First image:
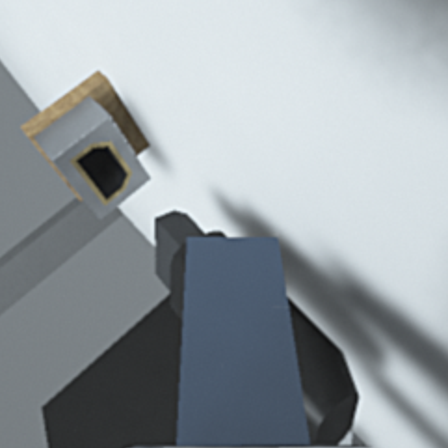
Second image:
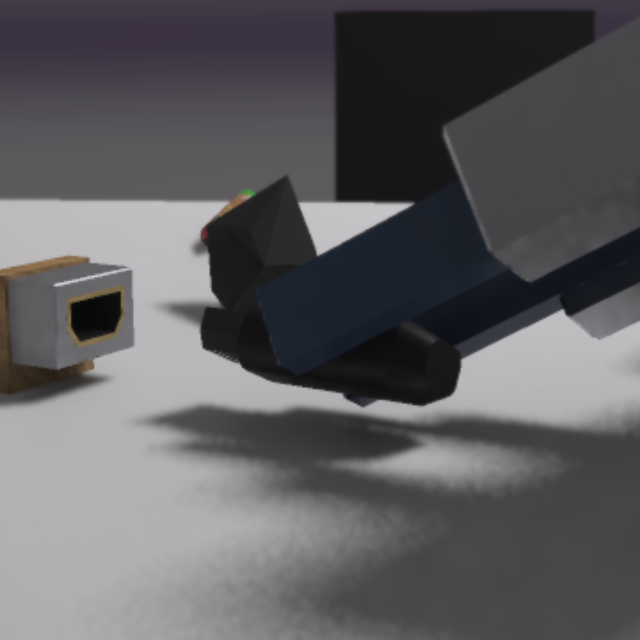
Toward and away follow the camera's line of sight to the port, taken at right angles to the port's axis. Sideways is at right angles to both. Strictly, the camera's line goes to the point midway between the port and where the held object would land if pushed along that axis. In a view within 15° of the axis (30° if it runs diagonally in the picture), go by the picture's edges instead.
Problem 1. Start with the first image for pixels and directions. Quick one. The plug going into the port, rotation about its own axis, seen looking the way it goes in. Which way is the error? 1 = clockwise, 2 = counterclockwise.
1

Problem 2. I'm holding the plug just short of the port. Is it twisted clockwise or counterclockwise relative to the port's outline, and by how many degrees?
Clockwise, 26 degrees.

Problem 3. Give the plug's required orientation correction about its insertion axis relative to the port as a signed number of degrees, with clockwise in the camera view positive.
-26°

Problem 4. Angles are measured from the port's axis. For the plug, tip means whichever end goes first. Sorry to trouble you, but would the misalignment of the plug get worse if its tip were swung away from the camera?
No

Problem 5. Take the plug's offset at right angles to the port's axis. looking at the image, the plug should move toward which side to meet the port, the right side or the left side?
the left side

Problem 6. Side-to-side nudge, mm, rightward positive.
-0.8 mm
